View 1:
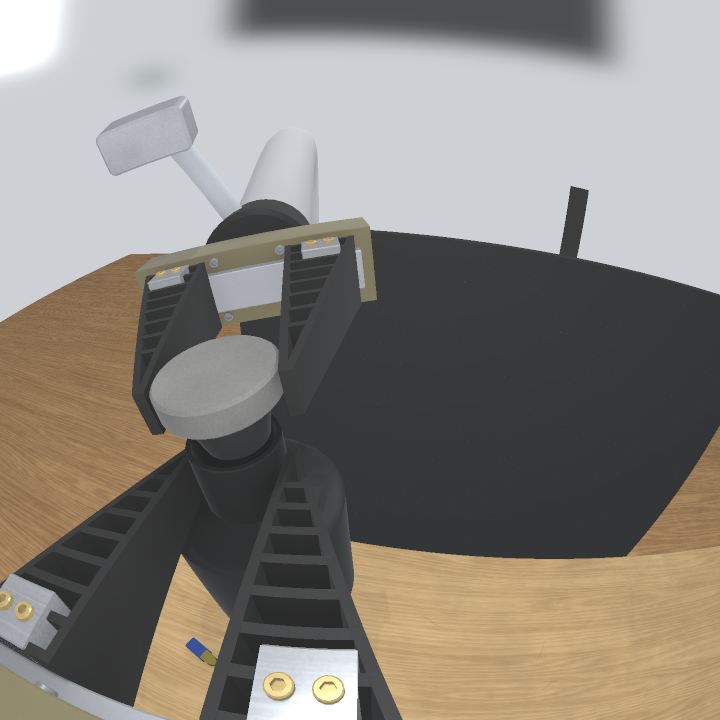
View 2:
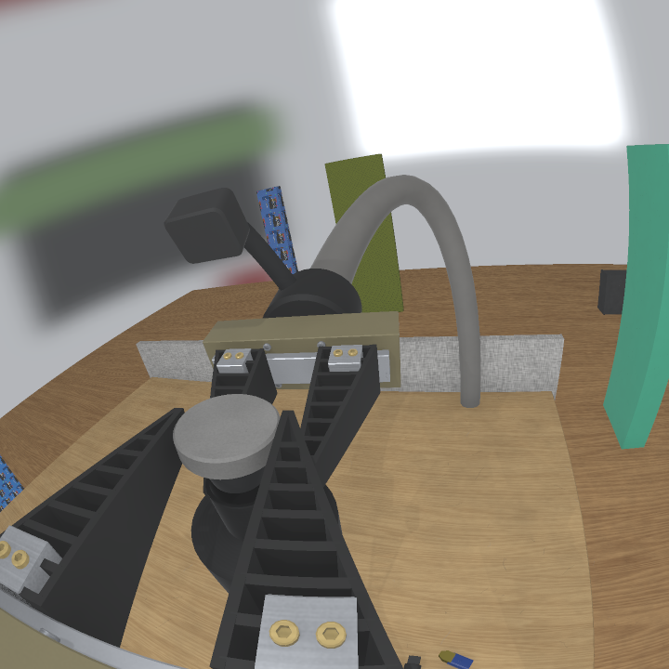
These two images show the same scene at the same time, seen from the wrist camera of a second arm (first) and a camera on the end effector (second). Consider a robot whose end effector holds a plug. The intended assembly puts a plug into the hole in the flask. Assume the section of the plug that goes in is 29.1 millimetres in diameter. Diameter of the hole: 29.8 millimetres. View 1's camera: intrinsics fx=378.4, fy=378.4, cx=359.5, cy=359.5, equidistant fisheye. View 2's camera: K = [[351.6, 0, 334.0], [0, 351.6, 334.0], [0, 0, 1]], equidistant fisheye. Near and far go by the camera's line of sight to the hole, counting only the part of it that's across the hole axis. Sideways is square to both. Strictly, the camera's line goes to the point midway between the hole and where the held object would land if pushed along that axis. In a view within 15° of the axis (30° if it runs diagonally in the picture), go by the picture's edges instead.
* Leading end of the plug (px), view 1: (237, 434)
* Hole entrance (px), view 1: (232, 436)
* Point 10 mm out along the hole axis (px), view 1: (225, 411)
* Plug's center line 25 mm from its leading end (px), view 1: (213, 371)
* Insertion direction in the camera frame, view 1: [0.04, 0.87, 0.49]
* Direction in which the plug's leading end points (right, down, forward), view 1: [0.10, 0.84, 0.53]
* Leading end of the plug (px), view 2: (238, 472)
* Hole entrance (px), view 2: (243, 475)
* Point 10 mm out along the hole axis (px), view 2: (237, 458)
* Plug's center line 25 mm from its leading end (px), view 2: (225, 424)
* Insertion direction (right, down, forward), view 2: [0.11, 0.89, 0.44]
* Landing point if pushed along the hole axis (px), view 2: (239, 474)
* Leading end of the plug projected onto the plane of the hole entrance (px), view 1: (238, 437)
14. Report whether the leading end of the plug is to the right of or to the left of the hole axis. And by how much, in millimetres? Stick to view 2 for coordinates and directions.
Left, 1 mm
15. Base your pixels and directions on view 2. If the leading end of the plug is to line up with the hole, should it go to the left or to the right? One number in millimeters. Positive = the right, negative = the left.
1
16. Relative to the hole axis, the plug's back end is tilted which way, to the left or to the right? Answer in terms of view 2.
Right
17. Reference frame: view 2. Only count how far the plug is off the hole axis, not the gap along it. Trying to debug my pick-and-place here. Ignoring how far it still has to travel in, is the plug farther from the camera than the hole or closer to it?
Farther
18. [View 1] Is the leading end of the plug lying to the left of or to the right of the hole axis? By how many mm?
Right, 2 mm
